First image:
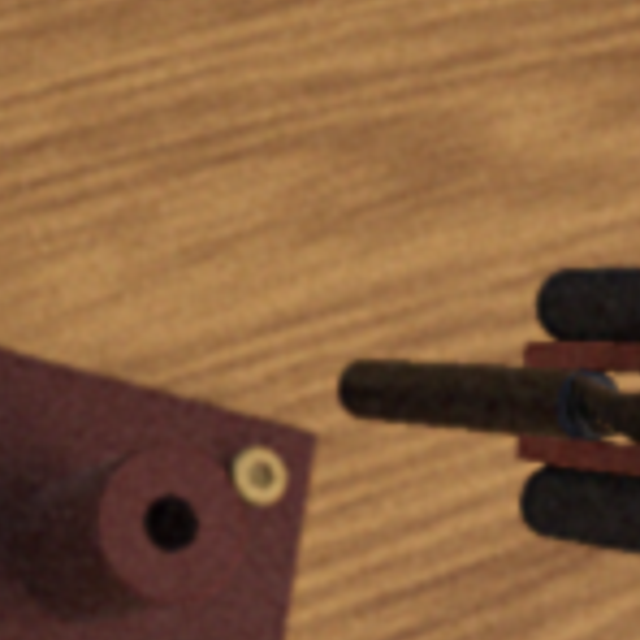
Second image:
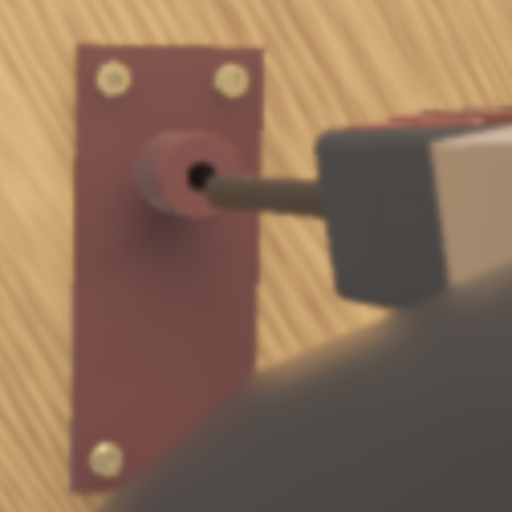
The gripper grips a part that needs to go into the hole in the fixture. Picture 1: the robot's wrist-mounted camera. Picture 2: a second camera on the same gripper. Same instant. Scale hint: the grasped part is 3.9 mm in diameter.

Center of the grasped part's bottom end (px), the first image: (362, 388)
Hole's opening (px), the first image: (171, 523)
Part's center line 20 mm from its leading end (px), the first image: (522, 401)
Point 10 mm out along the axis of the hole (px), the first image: (224, 506)
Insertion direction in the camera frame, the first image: [-0.31, 0.16, 0.94]
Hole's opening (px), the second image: (201, 177)
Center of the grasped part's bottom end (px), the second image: (218, 191)
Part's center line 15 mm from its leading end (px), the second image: (282, 196)
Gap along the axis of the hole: 30 mm
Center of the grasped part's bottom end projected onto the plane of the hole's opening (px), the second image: (166, 179)
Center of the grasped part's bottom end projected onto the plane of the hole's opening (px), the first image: (178, 458)

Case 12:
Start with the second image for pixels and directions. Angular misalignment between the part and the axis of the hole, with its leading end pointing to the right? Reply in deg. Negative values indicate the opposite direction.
-12

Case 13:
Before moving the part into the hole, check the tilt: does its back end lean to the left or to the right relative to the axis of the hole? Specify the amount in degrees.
12° right

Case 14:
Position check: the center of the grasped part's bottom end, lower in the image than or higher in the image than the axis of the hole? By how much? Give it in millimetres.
0 mm

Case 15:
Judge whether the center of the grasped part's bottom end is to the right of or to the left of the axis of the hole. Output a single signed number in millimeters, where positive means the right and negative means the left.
-5

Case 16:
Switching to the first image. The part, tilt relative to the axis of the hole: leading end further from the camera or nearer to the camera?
Further

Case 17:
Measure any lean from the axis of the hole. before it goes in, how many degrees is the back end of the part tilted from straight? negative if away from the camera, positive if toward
+5°
